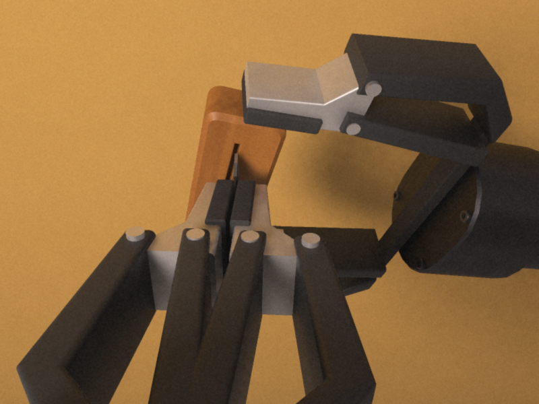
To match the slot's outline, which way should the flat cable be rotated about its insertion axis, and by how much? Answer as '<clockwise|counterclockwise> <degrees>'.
clockwise 14
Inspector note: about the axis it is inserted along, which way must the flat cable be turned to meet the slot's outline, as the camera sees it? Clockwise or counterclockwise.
clockwise
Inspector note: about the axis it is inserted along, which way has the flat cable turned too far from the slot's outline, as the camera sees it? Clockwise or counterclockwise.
counterclockwise
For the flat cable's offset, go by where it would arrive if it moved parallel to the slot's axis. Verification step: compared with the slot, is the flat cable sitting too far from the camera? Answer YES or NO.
YES
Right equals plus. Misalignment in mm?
2.2 mm
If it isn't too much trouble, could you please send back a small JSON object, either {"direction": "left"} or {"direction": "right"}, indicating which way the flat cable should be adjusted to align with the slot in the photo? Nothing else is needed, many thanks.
{"direction": "left"}
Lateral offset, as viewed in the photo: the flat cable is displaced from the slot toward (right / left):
Right
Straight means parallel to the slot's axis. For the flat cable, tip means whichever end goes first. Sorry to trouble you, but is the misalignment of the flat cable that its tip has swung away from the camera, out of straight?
No
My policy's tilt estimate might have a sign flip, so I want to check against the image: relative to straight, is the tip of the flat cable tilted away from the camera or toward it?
The tip is tilted toward the camera.
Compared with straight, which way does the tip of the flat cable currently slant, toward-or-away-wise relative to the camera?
Toward the camera
